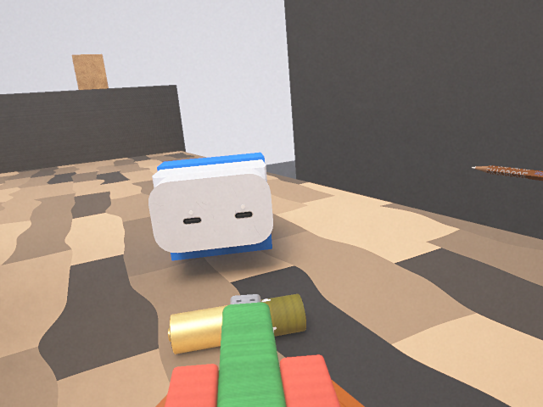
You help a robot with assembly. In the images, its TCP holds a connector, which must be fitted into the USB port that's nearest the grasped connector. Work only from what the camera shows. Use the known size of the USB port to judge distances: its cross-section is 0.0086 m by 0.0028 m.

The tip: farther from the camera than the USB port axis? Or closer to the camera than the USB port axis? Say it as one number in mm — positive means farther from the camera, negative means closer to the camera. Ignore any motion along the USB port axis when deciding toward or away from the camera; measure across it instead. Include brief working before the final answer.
Tip at (245, 298), USB port at (243, 214)
Gap along the axis ≈ 84.6 mm
Pushed straight in, it lands at (237, 217)
Its miss has a component of 1.5 px farther from the camera
Scale that way ≈ 1.97 px/mm
Offset = 1.5 / 1.97 = 0.8 mm
=> +0.8

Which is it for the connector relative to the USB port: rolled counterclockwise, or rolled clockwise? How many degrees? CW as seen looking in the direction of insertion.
clockwise, 3°

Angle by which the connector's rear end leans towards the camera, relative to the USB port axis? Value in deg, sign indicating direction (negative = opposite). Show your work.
Tip at (245, 298)
30 mm back along its center line: (249, 373)
If it were straight, that would be at (252, 369)
The difference has a component of 2.9 px farther from the camera
At about 4.33 px/mm, that's 2.9 / 4.33 = 0.7 mm
Its rear end leans asin(0.7 / 30) = 1° that way, so its tip points closer to the camera
=> -1

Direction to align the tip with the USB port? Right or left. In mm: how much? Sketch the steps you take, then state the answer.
Tip at (245, 298), USB port at (243, 214)
Gap along the axis ≈ 84.6 mm
Pushed straight in, it lands at (237, 217)
Its miss has a component of 6.3 px left
Scale that way ≈ 2.04 px/mm
Offset = 6.3 / 2.04 = 3.1 mm
=> right, 3.1 mm

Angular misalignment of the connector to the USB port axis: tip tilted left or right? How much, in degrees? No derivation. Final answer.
right, 1°

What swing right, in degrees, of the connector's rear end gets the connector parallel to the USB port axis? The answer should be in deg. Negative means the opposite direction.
+1
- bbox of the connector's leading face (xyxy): [230, 293, 260, 303]
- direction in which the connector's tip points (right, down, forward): [-0.08, -0.26, 0.96]
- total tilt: 2°
